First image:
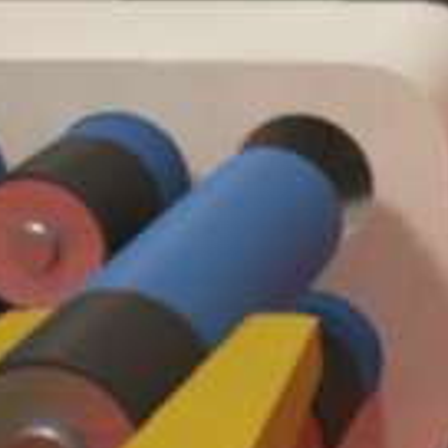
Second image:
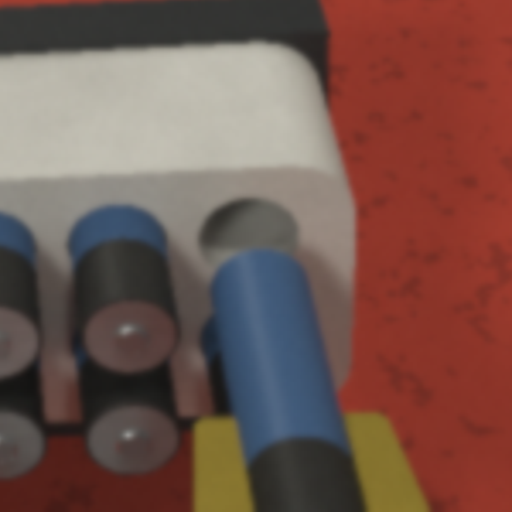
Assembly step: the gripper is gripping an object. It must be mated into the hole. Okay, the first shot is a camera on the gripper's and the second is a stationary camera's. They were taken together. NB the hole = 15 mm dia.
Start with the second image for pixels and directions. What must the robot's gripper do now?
It's lined up and straight, so guide it straight in.
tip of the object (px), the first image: (272, 216)
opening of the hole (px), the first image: (303, 182)
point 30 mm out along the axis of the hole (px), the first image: (204, 288)
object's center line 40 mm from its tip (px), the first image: (108, 392)
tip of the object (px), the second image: (259, 286)
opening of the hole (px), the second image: (248, 238)
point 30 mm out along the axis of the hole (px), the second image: (280, 380)
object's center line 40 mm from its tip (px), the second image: (303, 493)
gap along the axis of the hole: 10.5 mm
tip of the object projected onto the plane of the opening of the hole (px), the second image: (248, 238)
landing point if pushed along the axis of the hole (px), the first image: (303, 184)
